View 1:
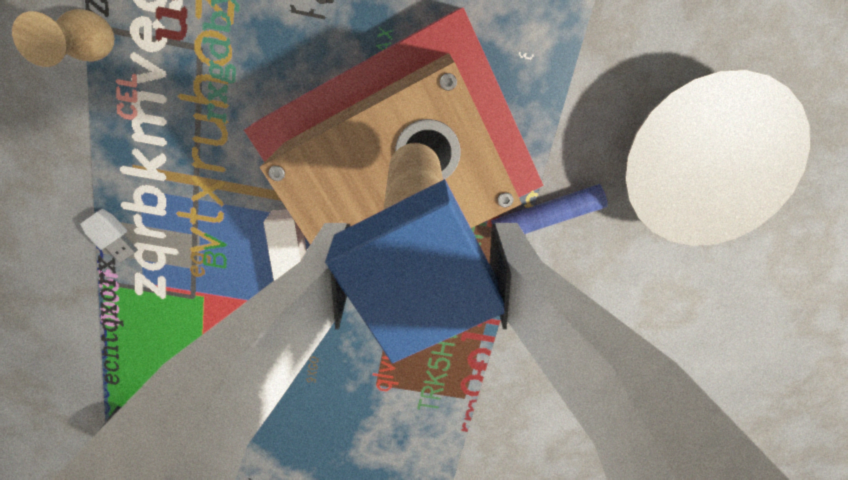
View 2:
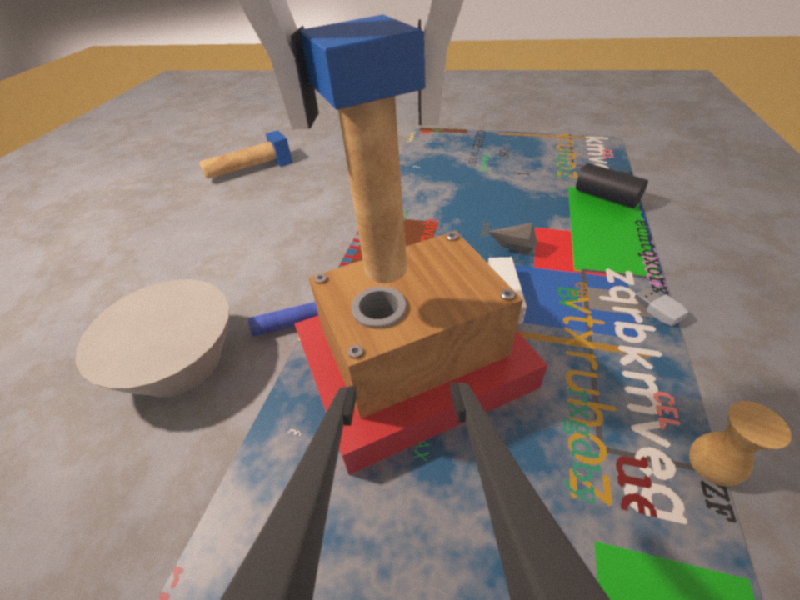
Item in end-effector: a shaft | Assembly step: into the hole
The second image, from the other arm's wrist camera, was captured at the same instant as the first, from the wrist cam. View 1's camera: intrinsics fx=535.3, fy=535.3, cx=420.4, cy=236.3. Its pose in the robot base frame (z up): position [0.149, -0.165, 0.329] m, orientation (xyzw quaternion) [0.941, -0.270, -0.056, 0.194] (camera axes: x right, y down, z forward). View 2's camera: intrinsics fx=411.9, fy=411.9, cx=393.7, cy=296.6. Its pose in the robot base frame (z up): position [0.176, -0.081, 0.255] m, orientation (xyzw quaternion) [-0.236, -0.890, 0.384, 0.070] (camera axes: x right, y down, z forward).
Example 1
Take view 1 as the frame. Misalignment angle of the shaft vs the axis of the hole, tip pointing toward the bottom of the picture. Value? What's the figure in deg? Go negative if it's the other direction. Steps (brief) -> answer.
Tip at [414, 167]
50 mm back along its center line: [416, 214]
If it were straight, that would be at [412, 214]
The difference has a component of 0.5 px toward the top of the picture
At about 3.2 px/mm, that's 0.5 / 3.2 = 0.2 mm
Its tail end leans asin(0.2 / 50) = 0° that way
Final answer: 0
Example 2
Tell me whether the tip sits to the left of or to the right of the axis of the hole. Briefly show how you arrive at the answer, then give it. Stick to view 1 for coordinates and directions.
Tip at [414, 167], hole at [427, 153]
Gap along the axis ≈ 21.2 mm
Pushed straight in, it lands at [415, 153]
Its miss has a component of 12.7 px to the left
Scale that way ≈ 2.41 px/mm
Offset = 12.7 / 2.41 = 5.3 mm
Final answer: left
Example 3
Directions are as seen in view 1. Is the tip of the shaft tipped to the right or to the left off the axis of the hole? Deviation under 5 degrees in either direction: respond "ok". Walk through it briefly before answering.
Tip at [414, 167]
50 mm back along its center line: [416, 214]
If it were straight, that would be at [412, 214]
The difference has a component of 3.5 px to the right
At about 3.43 px/mm, that's 3.5 / 3.43 = 1.0 mm
Its tail end leans asin(1.0 / 50) = 1° that way, so its tip points to the left
Final answer: ok
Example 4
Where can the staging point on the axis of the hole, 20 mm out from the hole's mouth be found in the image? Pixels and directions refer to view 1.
[428, 166]
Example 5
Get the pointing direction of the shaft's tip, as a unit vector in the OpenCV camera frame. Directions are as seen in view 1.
[-0.02, -0.39, 0.92]
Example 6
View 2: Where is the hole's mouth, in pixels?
[378, 304]
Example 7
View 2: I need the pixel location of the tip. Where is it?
[386, 272]
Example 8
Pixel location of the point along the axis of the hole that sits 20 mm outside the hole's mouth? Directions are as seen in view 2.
[375, 273]
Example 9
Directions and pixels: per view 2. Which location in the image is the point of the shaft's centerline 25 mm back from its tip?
[381, 226]
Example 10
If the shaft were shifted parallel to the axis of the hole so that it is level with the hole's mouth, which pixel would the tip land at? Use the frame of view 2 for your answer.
[389, 304]
